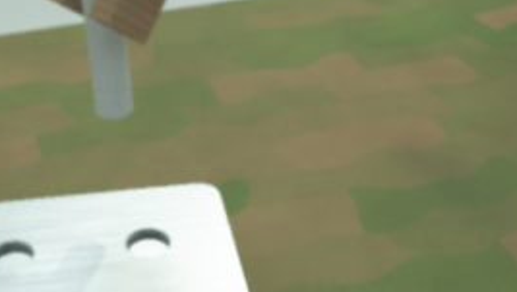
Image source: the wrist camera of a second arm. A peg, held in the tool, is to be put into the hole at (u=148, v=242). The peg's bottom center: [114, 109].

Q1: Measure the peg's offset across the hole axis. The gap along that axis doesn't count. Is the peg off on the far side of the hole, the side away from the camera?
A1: Yes
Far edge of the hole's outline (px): [146, 228]
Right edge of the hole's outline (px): [168, 240]
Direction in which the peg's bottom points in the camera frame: [0.07, 0.80, 0.59]
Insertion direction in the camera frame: [0.04, 0.80, 0.60]
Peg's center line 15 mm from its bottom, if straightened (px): [109, 53]
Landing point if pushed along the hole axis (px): [121, 191]
